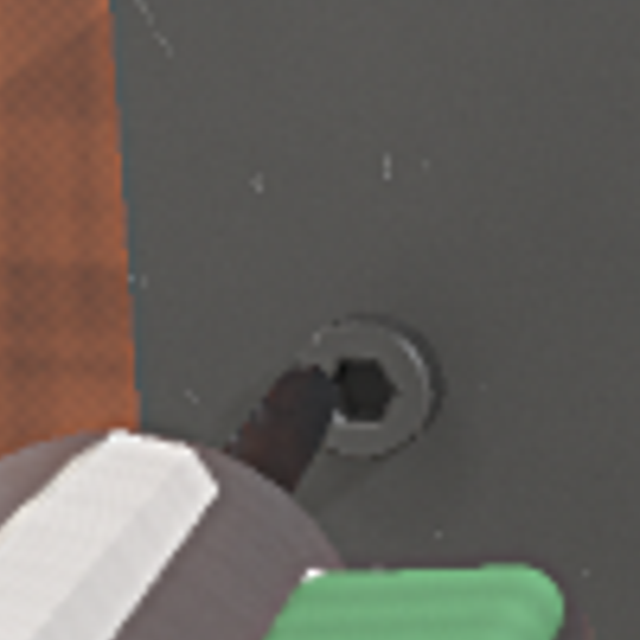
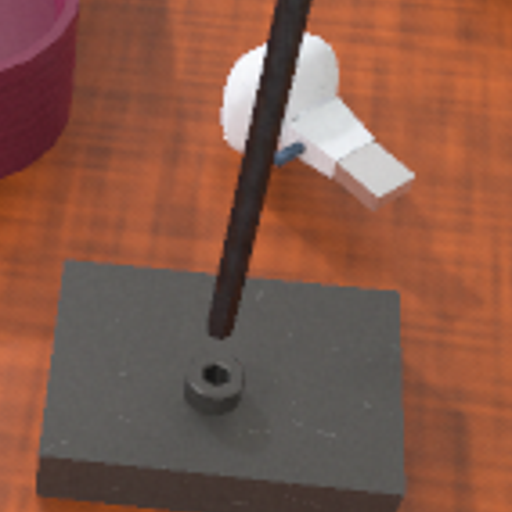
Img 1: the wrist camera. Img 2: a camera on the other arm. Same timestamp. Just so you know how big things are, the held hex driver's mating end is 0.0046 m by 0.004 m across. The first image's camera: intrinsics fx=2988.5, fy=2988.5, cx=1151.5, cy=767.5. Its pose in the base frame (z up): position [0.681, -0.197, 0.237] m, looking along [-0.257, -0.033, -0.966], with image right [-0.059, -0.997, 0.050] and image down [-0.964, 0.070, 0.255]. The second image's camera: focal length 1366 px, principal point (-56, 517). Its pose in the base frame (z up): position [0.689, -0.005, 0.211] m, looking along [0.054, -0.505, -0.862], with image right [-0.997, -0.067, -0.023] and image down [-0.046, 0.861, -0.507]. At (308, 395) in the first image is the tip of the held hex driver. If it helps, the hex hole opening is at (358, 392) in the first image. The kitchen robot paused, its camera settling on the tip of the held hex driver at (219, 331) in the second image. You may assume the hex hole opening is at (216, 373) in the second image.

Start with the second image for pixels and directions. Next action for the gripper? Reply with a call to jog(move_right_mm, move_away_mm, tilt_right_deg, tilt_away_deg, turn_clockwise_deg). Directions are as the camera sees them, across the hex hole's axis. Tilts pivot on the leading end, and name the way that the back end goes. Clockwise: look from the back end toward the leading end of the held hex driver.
jog(1.3, 0.9, 1, -7, 9)

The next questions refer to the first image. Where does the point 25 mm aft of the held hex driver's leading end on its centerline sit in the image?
(269, 454)

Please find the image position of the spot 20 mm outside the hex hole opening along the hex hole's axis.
(296, 433)

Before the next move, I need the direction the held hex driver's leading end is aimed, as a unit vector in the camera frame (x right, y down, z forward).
[-0.17, -0.26, 0.95]

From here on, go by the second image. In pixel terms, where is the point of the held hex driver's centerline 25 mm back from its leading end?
(245, 213)

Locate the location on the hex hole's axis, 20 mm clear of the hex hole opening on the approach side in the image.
(235, 299)

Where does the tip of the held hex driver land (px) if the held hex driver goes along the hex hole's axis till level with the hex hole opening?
(208, 376)

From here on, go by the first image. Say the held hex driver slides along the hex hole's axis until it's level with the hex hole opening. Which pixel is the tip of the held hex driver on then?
(347, 372)

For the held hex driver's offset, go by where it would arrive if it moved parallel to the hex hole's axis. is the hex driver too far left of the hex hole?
yes
